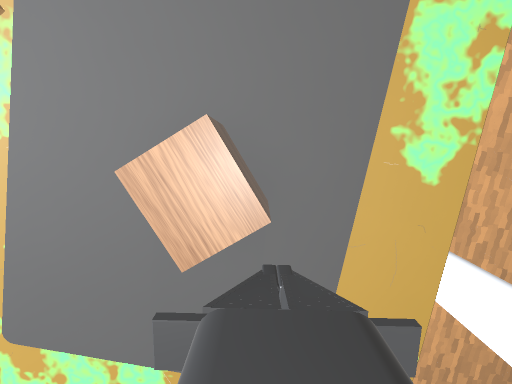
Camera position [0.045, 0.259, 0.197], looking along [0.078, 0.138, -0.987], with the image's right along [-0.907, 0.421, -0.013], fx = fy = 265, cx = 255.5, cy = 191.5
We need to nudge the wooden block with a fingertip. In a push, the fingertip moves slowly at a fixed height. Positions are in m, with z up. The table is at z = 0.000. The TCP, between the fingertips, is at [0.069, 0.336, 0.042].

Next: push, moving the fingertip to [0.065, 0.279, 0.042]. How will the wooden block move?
It slides, and turns counterclockwise by about 25° (seen from above).
